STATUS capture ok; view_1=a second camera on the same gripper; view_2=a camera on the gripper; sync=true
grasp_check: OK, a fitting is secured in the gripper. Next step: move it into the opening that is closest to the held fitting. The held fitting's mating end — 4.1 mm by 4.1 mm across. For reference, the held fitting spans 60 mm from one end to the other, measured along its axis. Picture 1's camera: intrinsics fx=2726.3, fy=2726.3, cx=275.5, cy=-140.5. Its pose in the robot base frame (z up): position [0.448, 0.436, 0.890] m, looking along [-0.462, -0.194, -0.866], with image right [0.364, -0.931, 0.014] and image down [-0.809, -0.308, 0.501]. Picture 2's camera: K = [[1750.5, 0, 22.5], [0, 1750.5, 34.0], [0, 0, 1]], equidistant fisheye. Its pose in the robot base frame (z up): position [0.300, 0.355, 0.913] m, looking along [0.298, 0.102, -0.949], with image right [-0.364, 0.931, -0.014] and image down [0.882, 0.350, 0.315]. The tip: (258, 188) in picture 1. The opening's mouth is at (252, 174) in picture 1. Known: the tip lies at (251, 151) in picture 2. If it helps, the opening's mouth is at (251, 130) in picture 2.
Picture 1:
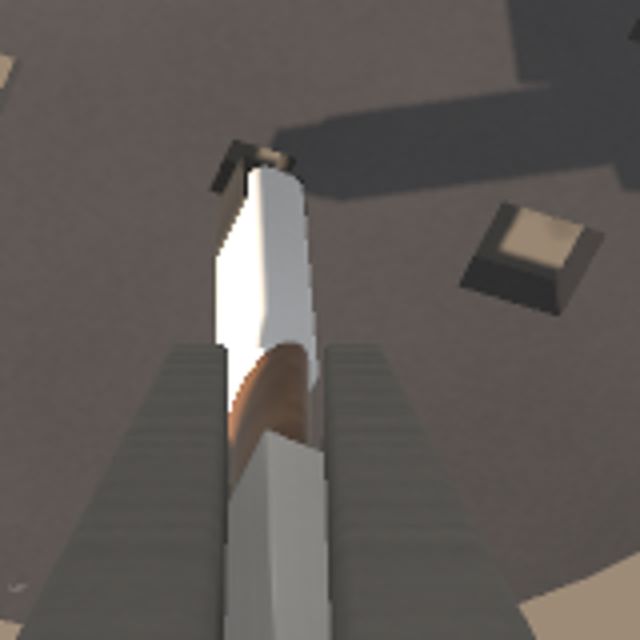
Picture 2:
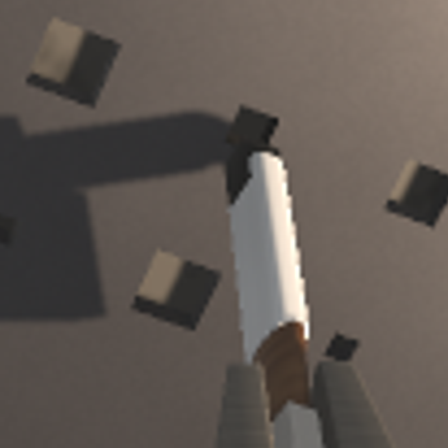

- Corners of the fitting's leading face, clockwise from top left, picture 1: (246, 157), (291, 176), (270, 218), (225, 200)
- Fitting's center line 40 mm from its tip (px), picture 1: (272, 509)
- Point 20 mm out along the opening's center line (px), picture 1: (255, 385)
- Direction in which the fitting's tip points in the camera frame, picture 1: [-0.02, -0.27, 0.96]
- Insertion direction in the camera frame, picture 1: [-0.01, -0.50, 0.87]
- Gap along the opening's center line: 0.0029 m
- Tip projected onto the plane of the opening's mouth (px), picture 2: (248, 140)
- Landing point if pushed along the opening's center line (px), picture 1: (258, 160)
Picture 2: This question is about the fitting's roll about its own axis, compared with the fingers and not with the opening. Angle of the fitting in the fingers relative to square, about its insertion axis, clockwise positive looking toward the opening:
+25°
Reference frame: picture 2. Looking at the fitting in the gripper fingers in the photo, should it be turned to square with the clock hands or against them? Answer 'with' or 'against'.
against
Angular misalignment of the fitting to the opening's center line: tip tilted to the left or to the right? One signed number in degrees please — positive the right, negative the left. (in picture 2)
5
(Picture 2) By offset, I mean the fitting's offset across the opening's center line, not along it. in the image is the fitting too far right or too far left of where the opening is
too far left
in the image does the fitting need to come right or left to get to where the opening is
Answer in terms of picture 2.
right
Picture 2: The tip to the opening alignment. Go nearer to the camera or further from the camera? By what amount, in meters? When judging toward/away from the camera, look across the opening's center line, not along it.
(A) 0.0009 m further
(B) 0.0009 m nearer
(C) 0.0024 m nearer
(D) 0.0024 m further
B
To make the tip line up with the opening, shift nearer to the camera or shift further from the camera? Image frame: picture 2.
Nearer
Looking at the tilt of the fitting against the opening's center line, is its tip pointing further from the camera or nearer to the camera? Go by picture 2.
Nearer
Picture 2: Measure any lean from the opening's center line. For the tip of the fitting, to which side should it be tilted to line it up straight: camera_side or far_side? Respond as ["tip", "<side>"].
["tip", "far_side"]
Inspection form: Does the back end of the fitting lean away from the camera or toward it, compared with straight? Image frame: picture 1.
The back end leans 14° toward the camera.
